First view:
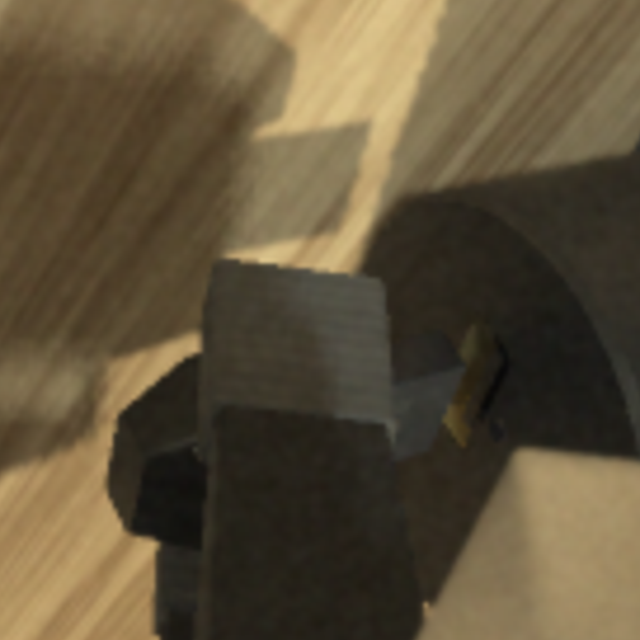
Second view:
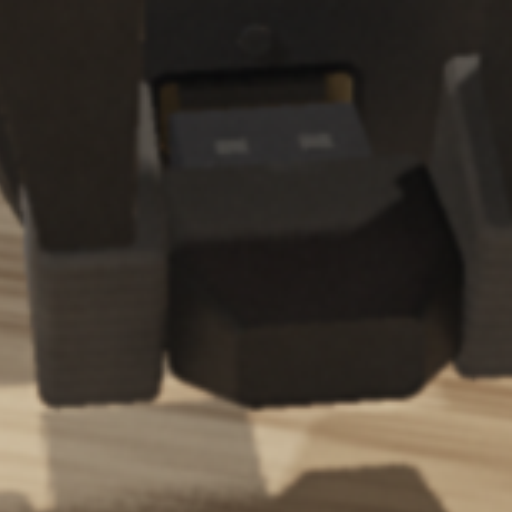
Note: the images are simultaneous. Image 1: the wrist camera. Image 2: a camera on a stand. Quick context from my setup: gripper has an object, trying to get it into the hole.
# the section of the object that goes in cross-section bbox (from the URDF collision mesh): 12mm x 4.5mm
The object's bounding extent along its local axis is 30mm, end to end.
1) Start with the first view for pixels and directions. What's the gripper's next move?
It's lined up and straight, so guide it straight in.
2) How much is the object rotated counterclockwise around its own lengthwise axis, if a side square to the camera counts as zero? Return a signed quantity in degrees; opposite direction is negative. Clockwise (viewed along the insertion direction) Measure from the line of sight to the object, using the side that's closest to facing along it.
32.7
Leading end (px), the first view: (436, 391)
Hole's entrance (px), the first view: (468, 384)
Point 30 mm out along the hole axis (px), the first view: (157, 464)
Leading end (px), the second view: (261, 137)
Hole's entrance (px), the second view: (255, 113)
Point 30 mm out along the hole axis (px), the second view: (321, 339)
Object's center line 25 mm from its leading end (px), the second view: (318, 324)
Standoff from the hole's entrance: 3 mm
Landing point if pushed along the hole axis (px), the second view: (255, 115)
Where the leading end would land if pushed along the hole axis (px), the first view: (467, 383)
